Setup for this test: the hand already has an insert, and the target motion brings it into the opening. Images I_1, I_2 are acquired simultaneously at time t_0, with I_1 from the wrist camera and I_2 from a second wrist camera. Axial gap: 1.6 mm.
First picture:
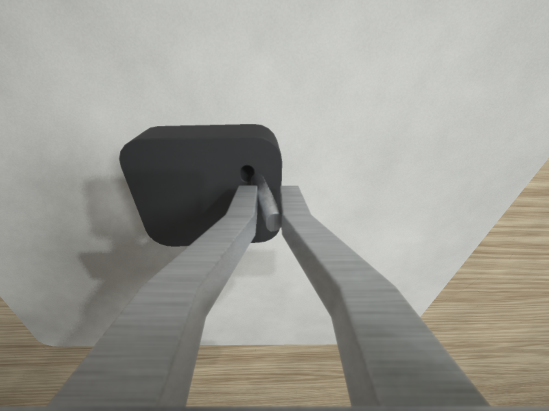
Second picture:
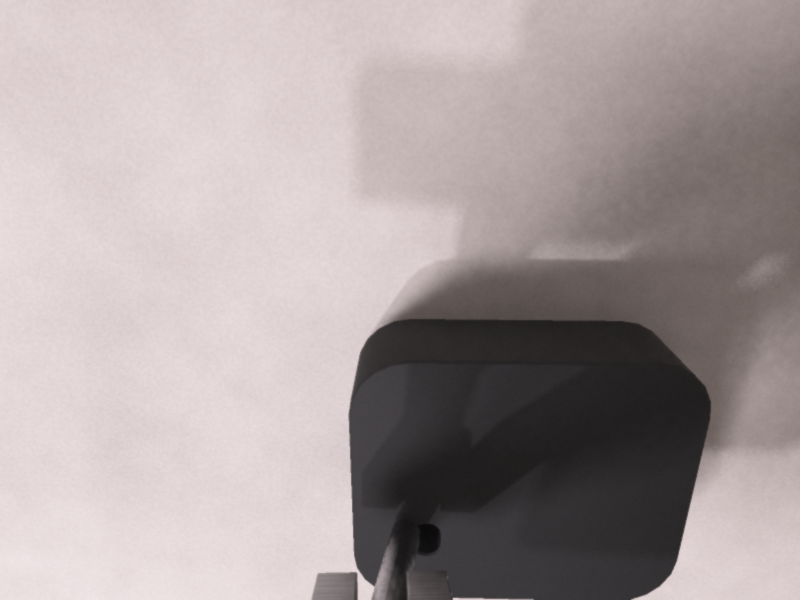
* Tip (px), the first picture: (257, 181)
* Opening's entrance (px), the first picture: (247, 174)
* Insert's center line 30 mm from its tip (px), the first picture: (273, 219)
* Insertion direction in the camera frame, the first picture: [-0.06, -0.53, 0.84]
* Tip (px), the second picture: (406, 534)
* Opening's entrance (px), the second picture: (426, 539)
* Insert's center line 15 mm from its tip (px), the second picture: (391, 591)
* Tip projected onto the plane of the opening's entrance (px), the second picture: (406, 528)
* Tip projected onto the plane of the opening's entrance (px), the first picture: (257, 179)
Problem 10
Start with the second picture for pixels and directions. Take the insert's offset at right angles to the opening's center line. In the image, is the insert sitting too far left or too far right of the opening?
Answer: Left
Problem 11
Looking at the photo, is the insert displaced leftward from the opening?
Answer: Yes
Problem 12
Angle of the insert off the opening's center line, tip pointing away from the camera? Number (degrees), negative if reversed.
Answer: 0
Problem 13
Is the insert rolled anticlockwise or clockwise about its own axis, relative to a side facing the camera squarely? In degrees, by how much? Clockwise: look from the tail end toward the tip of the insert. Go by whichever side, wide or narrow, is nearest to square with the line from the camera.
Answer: Anticlockwise, 11 degrees
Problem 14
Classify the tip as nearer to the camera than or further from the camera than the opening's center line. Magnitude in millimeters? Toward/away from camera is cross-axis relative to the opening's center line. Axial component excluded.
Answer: Nearer, 3.1 mm
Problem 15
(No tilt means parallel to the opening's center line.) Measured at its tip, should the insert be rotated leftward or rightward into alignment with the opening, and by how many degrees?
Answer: Leftward, 10°
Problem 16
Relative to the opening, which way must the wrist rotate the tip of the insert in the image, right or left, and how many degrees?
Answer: Left, 10 degrees
